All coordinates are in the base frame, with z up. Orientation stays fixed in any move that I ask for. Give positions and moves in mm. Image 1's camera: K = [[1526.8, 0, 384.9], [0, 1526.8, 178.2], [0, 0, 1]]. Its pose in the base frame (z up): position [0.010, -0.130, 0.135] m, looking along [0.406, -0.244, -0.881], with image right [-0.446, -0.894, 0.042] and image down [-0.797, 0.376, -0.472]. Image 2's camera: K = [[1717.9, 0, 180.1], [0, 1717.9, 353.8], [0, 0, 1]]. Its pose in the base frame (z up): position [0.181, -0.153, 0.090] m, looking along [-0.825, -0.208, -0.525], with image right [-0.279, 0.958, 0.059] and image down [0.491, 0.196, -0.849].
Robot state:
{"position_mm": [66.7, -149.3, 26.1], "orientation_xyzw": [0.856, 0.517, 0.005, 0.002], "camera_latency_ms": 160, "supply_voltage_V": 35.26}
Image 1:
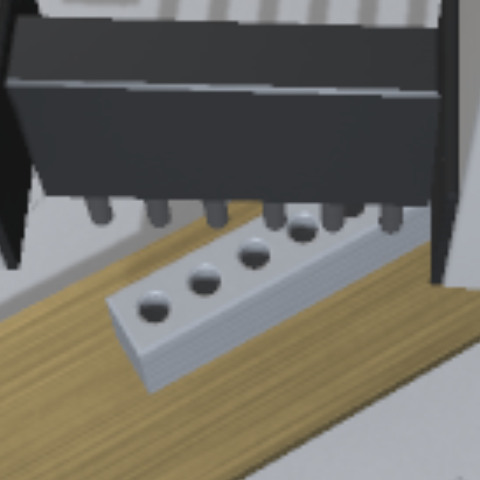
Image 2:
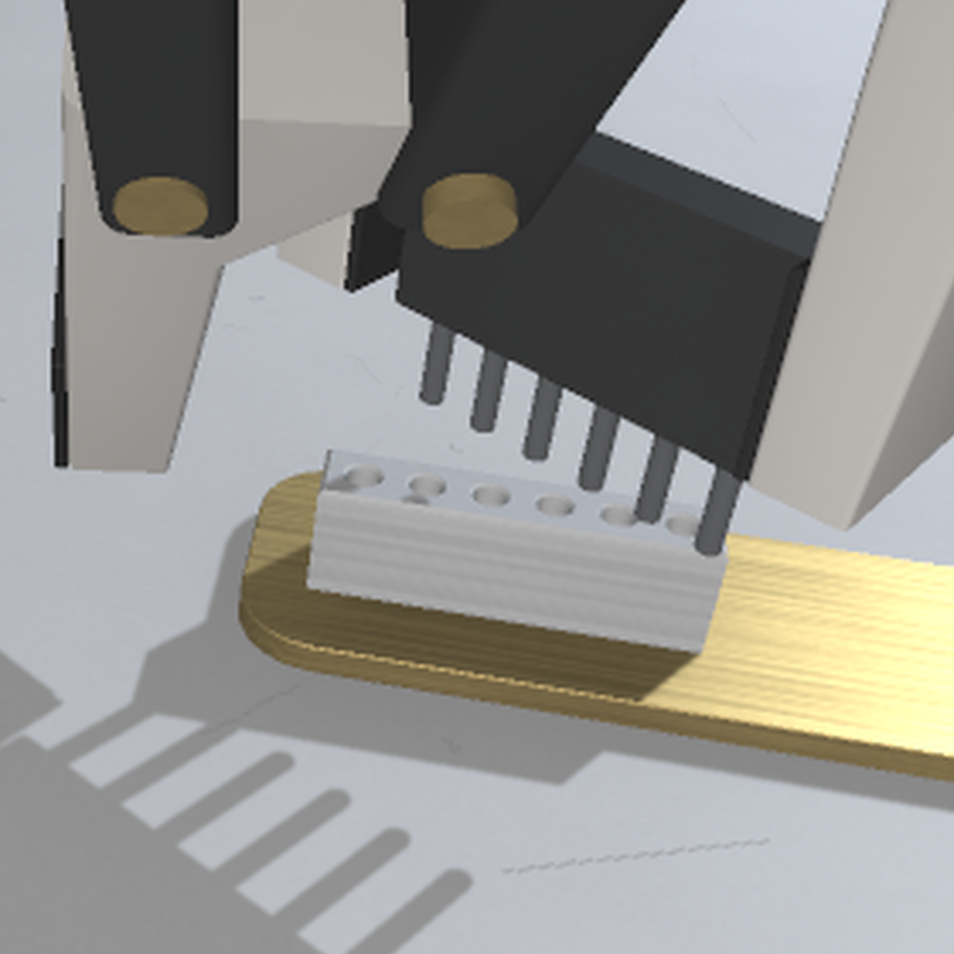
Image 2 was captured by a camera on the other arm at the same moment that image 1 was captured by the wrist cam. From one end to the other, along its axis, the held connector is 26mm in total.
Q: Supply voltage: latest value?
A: 35.26 V
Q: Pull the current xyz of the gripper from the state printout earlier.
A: [66.7, -149.3, 26.1]
